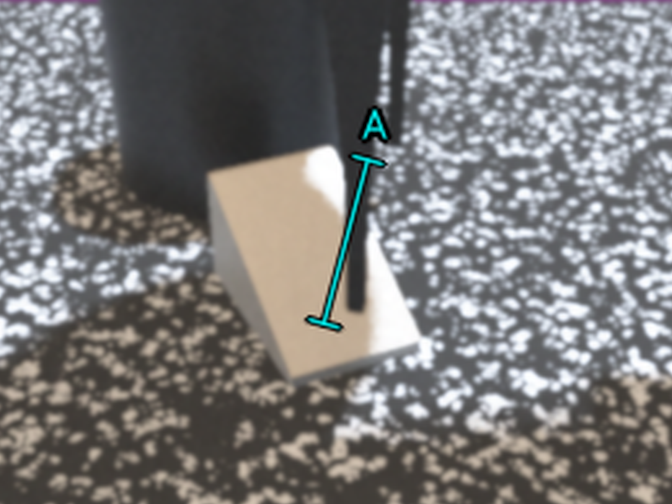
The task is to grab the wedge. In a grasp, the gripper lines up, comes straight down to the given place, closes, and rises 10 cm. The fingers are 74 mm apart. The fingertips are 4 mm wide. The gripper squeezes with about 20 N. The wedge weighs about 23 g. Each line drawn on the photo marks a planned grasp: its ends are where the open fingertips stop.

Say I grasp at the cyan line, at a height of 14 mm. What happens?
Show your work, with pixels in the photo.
Open fingertips: [323, 323] and [367, 160]
Way in: clear.
The fingers overlap it by 10 mm from their tips.
They meet a corner or a slope.
That's too steep for friction to hold.
Answer: It slips out of the fingers as they lift.
